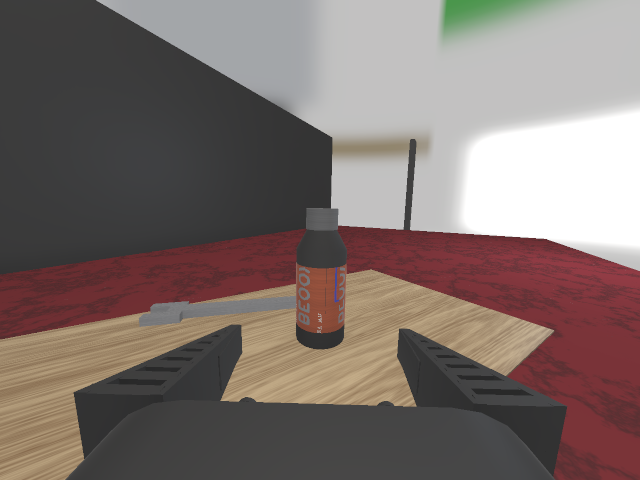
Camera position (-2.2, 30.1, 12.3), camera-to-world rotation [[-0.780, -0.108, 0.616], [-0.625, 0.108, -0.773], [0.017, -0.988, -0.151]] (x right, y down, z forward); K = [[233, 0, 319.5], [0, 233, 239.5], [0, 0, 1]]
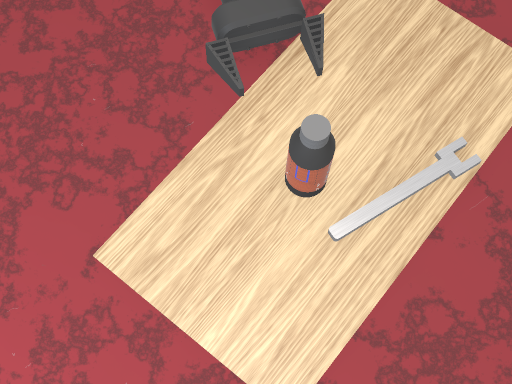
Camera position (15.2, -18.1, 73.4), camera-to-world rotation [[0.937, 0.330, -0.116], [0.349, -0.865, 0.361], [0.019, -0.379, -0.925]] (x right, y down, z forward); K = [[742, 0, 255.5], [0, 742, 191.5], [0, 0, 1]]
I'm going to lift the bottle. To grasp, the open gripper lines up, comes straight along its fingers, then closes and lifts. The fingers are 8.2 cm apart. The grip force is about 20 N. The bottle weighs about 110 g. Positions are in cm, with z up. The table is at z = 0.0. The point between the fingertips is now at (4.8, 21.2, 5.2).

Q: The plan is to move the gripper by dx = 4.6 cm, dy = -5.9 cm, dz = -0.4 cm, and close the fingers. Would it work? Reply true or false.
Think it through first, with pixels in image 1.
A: Open fingertips: (272, 292) and (369, 294)
Their height above the table: 4.8 cm
Way in: clear.
The fingers overlap it by 0.6 cm from their tips.
They only catch its edge, so the first finger pushes it aside.
Answer: false

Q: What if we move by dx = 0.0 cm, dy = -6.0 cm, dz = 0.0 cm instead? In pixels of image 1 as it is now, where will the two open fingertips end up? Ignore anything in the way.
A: (315, 302) and (428, 305)

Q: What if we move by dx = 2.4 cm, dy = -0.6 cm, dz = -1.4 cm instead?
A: (228, 341) and (360, 345)

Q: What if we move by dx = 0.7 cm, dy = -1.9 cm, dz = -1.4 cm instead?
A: (263, 342) and (396, 345)

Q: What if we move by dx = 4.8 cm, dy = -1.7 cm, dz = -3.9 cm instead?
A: (226, 354) and (338, 357)
